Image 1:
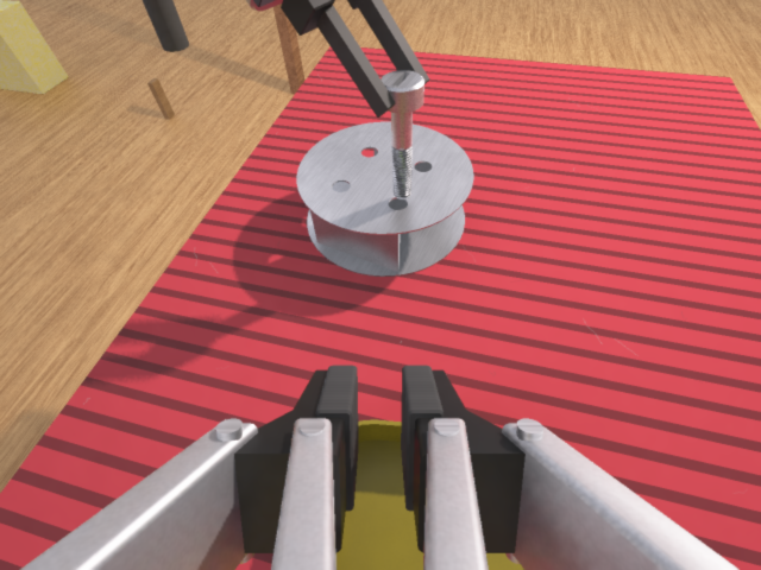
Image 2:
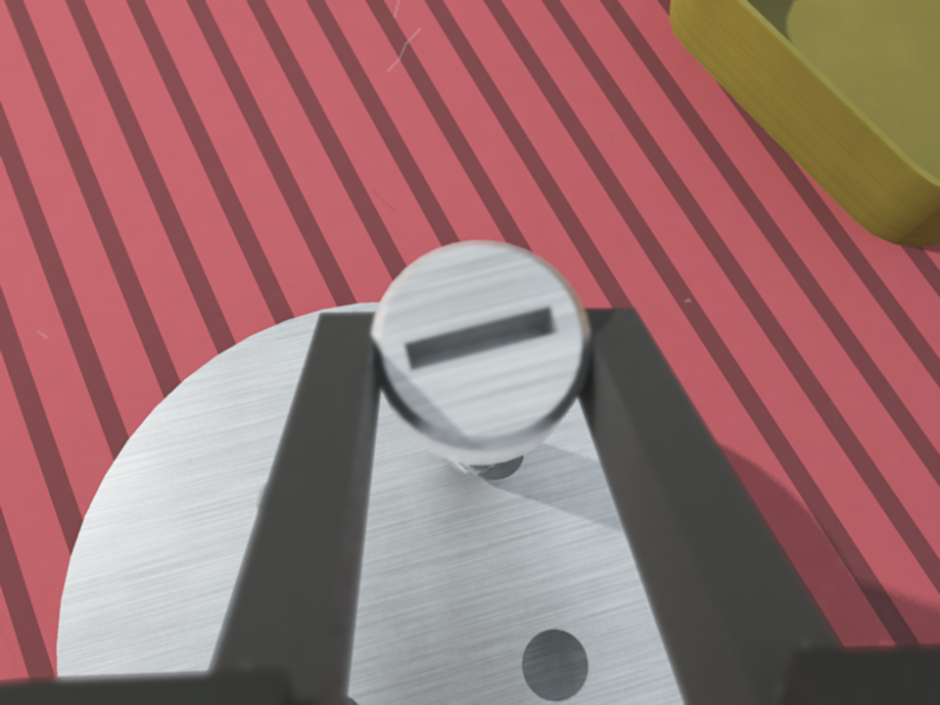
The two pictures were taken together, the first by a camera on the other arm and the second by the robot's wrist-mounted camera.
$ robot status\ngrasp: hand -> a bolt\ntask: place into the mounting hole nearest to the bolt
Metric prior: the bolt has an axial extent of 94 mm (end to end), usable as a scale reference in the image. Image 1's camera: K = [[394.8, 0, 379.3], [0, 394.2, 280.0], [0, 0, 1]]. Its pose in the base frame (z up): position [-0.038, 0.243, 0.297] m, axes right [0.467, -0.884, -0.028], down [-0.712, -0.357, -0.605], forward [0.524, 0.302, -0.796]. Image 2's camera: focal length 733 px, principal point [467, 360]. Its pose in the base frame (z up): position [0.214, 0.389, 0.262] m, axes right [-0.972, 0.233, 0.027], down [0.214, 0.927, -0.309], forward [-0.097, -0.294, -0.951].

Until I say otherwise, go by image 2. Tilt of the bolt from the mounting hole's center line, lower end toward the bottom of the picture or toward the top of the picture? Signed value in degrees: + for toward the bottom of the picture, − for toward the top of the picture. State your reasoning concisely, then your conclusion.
Lower end at [472, 444]
50 mm back along its center line: [476, 405]
If it were straight, that would be at [481, 393]
The difference has a component of 11.6 px toward the bottom of the picture
At about 4.97 px/mm, that's 11.6 / 4.97 = 2.3 mm
Its top leans asin(2.3 / 50) = 3° that way, so its lower end points toward the top of the picture
=> -3
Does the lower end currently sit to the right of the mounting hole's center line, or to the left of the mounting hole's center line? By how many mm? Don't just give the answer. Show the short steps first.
Lower end at [472, 444], mounting hole at [494, 448]
Gap along the axis ≈ 6.8 mm
Pushed straight in, it lands at [471, 449]
Its miss has a component of 22.2 px to the left
Scale that way ≈ 3.71 px/mm
Offset = 22.2 / 3.71 = 6.0 mm
=> 6.0 mm left
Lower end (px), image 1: [402, 193]
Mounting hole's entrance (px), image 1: [398, 203]
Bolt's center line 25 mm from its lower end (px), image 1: [402, 168]
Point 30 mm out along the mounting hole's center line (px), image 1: [398, 174]
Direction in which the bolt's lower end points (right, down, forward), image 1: [0.05, 0.64, 0.77]
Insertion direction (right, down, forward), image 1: [0.03, 0.60, 0.80]
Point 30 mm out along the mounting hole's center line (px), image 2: [502, 423]
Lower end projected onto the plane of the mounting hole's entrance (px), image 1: [402, 199]
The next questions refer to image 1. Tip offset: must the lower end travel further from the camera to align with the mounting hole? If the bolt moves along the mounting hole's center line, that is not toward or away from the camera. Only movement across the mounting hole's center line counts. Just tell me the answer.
No
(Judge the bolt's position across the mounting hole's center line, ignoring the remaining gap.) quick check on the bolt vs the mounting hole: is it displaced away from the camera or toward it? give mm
away from the camera, 4.8 mm
